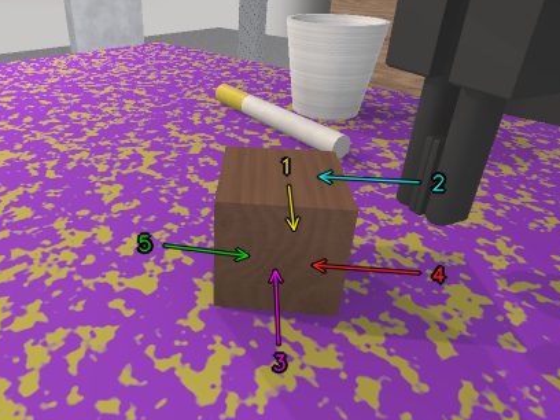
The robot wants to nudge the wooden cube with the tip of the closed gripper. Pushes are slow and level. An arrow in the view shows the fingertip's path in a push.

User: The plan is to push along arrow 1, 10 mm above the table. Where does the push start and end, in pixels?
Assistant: From (288, 185) to (294, 229)

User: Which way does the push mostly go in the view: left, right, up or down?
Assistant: down

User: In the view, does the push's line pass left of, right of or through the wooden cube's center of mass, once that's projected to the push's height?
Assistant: Right of it

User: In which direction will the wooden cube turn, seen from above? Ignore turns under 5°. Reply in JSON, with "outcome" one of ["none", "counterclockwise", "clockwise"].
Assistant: {"outcome": "clockwise"}
